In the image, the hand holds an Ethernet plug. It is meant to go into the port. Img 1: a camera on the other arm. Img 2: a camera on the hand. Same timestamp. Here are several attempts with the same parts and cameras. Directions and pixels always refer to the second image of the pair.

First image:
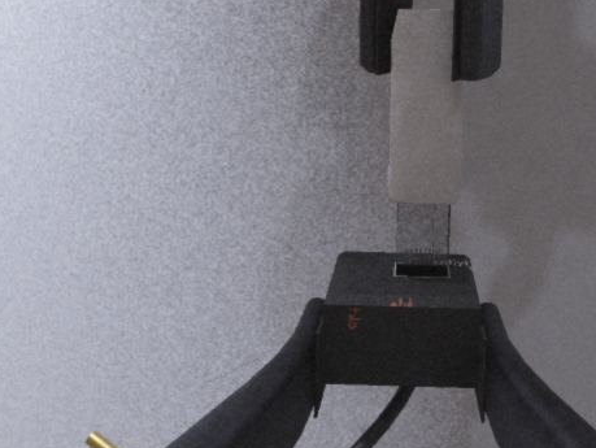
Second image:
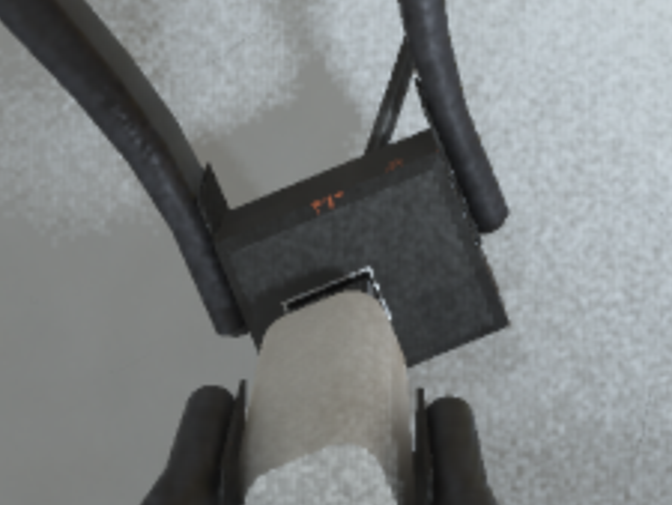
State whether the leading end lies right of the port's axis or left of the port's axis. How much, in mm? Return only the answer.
0.0 mm

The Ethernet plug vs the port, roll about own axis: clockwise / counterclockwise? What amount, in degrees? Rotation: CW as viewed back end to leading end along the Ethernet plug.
0°

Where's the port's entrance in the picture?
(336, 310)

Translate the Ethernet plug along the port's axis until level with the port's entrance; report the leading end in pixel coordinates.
(336, 311)

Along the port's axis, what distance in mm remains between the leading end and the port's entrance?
2.3 mm

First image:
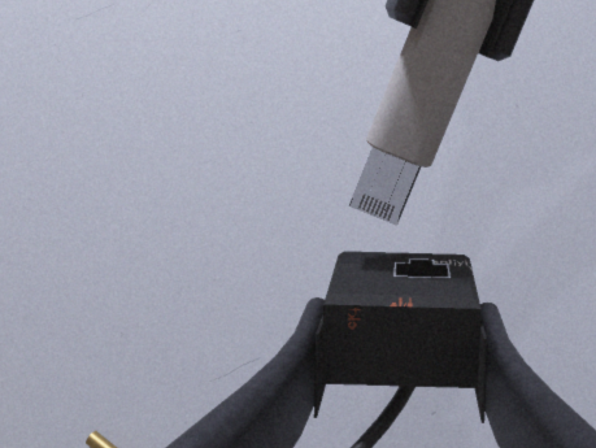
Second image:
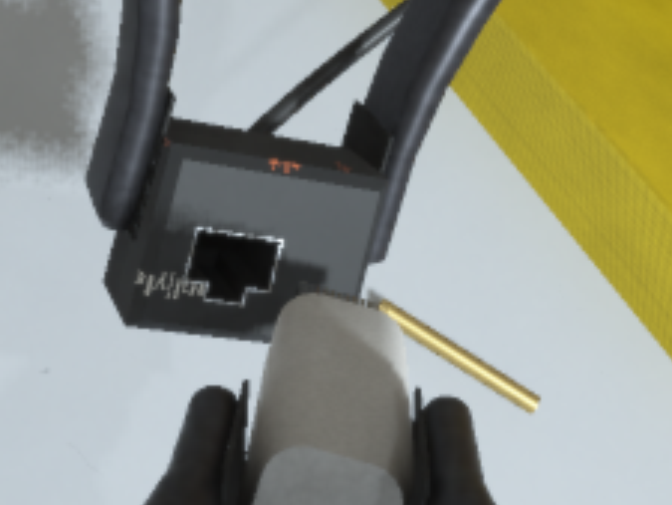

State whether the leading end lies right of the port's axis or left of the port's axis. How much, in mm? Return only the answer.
Right, 10.4 mm

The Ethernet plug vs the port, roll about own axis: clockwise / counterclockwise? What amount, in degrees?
Clockwise, 2°

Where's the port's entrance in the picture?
(233, 260)

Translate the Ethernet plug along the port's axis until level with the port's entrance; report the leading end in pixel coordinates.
(306, 283)

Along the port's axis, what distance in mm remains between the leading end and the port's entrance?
12.7 mm
